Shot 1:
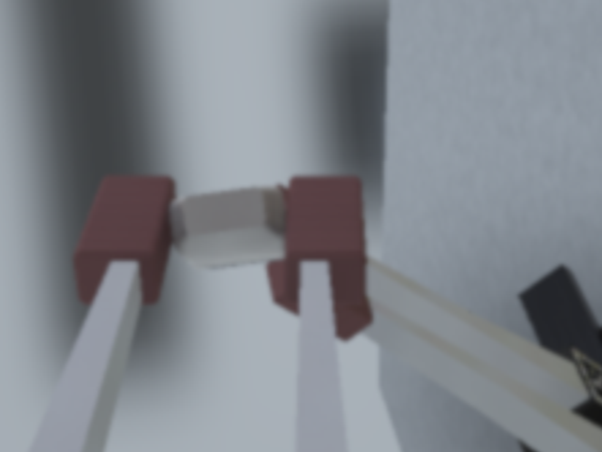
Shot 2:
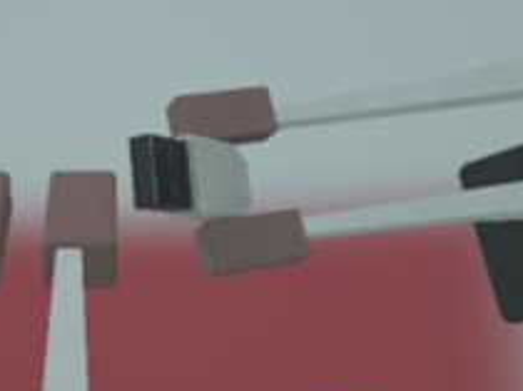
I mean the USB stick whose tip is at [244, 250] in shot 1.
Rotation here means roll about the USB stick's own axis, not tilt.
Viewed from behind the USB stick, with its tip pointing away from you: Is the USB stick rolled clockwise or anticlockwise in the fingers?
anticlockwise
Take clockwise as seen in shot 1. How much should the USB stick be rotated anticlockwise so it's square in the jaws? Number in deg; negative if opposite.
-8
